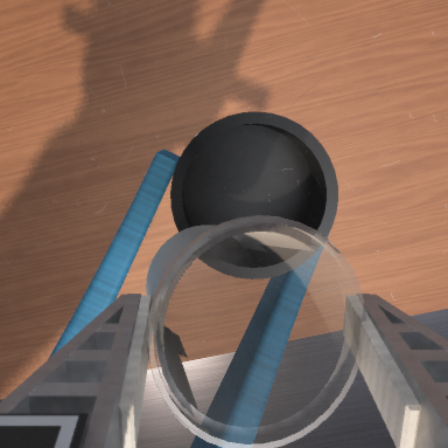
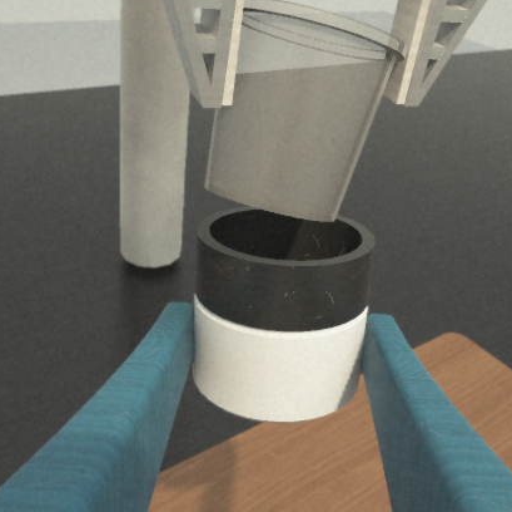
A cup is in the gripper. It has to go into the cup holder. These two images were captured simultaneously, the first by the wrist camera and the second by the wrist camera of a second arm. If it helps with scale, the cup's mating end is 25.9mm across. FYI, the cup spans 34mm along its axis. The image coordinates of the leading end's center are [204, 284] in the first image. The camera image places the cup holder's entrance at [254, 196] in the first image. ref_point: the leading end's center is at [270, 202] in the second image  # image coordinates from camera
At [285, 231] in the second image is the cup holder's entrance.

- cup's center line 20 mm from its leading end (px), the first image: [233, 308]
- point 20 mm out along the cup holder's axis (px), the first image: [266, 208]
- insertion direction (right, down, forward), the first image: [-0.01, -0.06, 1.00]
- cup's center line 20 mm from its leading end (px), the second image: [296, 100]
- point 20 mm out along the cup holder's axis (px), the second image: [291, 146]
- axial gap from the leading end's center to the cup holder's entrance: 13 mm
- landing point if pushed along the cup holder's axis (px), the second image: [266, 265]
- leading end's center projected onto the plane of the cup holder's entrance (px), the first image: [203, 268]

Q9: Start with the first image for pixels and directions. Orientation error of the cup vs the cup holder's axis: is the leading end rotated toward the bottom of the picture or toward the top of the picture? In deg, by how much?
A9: 4° down

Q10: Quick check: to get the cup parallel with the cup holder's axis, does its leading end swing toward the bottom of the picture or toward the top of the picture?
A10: up

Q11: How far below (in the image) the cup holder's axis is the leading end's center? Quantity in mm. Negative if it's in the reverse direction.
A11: 18

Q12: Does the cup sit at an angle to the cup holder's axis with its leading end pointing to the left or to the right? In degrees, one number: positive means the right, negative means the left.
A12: -14

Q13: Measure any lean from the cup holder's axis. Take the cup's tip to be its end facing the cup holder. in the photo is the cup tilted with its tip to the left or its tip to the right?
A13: left

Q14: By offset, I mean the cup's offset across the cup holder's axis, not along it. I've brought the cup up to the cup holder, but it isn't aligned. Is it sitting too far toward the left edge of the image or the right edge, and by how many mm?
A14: The left edge, 12 mm

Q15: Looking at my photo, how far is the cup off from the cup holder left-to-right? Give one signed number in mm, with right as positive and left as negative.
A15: -12 mm

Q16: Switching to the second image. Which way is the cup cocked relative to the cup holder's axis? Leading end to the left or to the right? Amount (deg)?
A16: 11° left

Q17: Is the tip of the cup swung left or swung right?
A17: It's swung left.

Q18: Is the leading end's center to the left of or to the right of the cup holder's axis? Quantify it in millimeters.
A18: 4 mm left

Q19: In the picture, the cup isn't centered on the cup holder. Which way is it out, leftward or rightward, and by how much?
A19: Leftward, 4 mm
